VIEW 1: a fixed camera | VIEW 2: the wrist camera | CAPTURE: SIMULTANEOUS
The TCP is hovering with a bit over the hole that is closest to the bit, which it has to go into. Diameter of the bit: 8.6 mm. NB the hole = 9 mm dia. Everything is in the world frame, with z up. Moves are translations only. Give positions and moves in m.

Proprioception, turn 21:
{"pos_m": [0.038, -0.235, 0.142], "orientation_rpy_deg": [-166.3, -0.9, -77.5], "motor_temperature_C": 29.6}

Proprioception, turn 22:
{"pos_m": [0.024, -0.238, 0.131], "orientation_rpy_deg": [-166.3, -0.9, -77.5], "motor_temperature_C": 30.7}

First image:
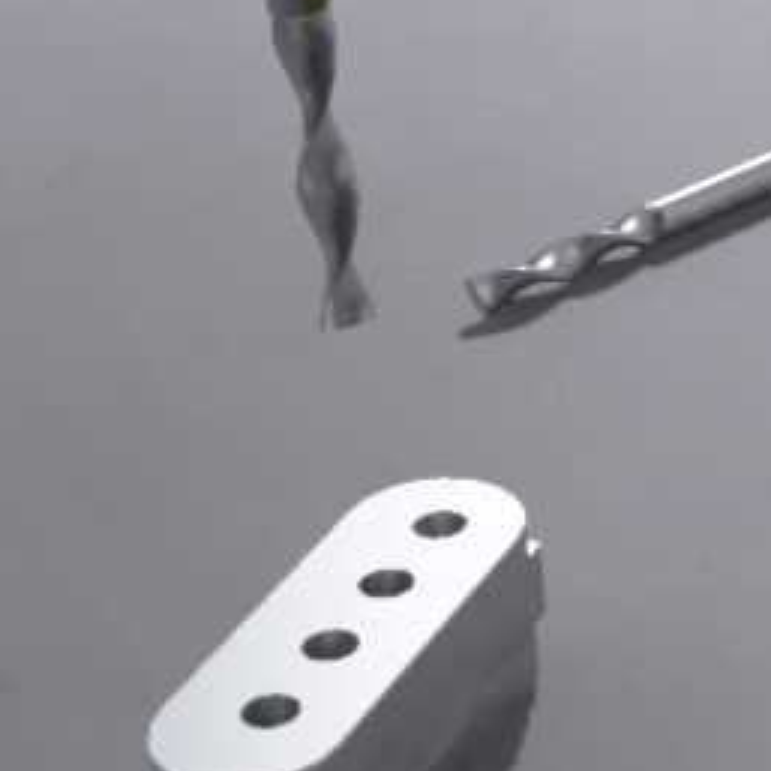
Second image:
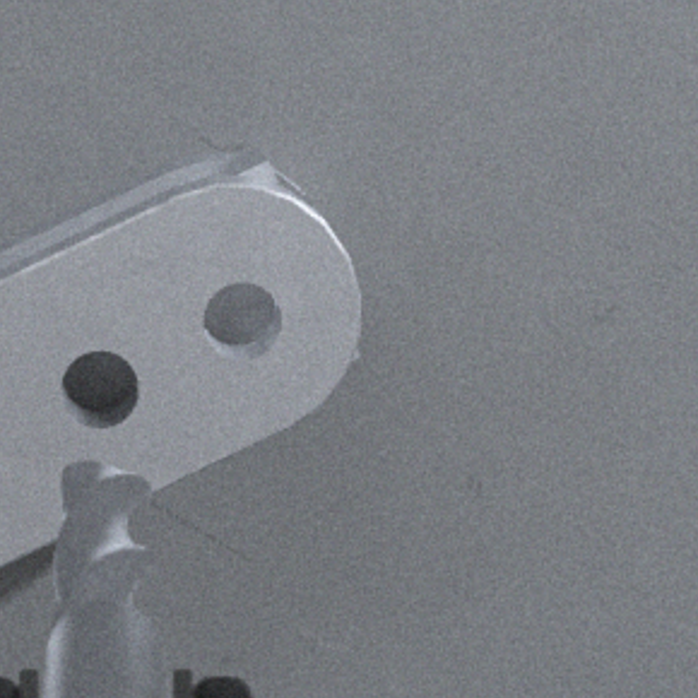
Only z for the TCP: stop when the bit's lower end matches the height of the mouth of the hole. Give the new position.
[0.024, -0.238, 0.088]
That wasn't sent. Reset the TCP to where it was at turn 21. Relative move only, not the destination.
[0.014, 0.003, 0.011]
